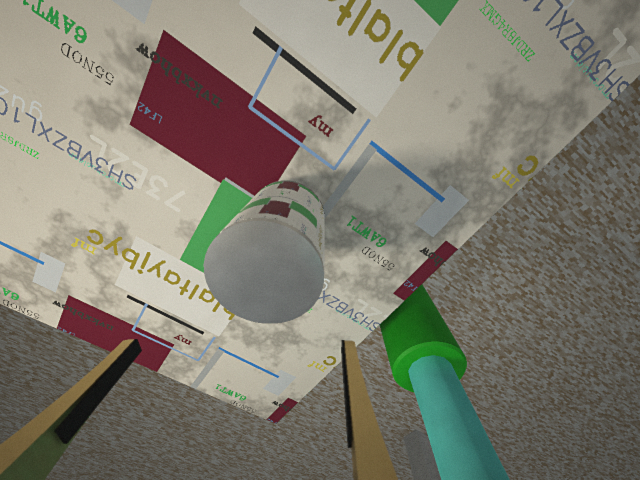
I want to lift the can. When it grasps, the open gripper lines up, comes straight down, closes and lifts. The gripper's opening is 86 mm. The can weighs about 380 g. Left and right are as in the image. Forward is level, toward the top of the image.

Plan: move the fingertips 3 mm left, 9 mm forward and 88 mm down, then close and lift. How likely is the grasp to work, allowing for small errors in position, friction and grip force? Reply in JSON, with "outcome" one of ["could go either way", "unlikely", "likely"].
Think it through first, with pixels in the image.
Open fingertips: [212, 239] and [331, 239]
Their height above the table: 76 mm
Way in: clear.
The fingers overlap it by 34 mm from their tips.
Width at the pads: 72 mm
Once gripped, the pads press on it about 10° from head-on.
Weight: about 380 g
Center of mass: [278, 240], 10 mm horizontally from the middle of where it's gripped
The pads can hold that.
Answer: {"outcome": "likely"}

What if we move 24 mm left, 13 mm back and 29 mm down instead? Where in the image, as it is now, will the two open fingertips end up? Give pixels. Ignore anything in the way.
[138, 320] and [294, 321]

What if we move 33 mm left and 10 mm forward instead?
[55, 326] and [261, 326]
